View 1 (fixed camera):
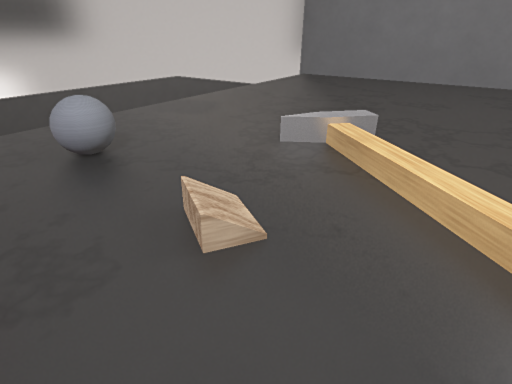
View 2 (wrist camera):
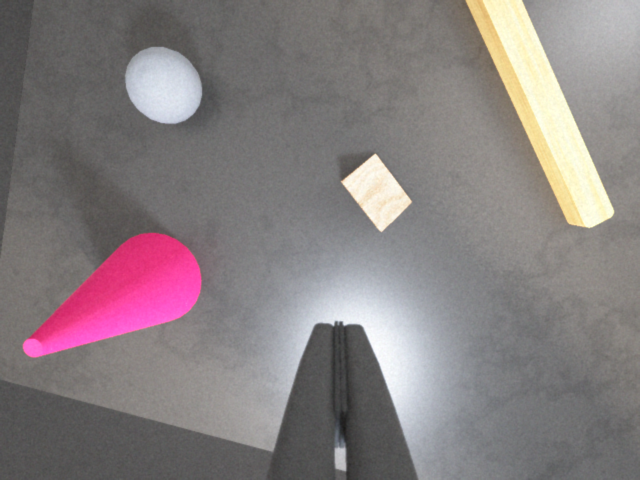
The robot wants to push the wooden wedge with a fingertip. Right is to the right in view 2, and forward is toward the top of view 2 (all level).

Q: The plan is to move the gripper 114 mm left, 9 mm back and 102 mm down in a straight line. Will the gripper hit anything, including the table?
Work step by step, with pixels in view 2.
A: Path of the gripper's tip: (337, 338) to (152, 279)
Height above the table: 194 mm to 92 mm
Nothing is in the way.
Answer: No.
